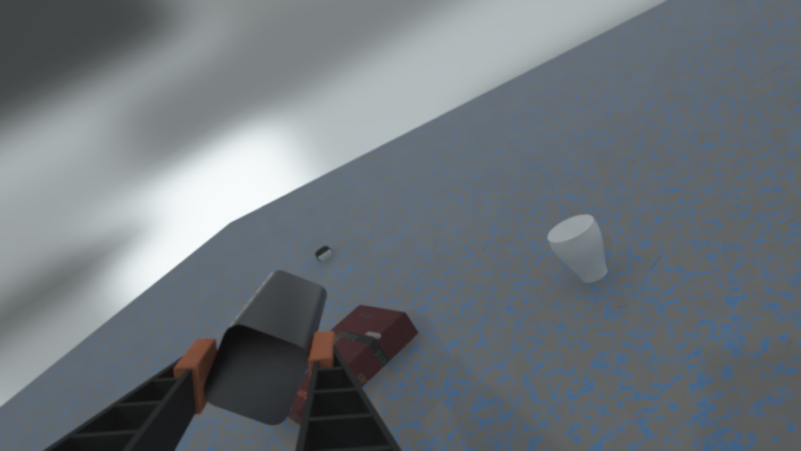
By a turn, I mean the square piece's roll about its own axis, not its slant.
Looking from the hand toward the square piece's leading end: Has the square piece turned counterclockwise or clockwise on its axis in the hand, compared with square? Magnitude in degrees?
25° clockwise

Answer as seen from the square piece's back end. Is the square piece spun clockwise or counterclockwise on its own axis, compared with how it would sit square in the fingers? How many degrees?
25° clockwise

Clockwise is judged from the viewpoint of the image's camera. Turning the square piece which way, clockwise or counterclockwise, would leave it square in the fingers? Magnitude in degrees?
25° counterclockwise
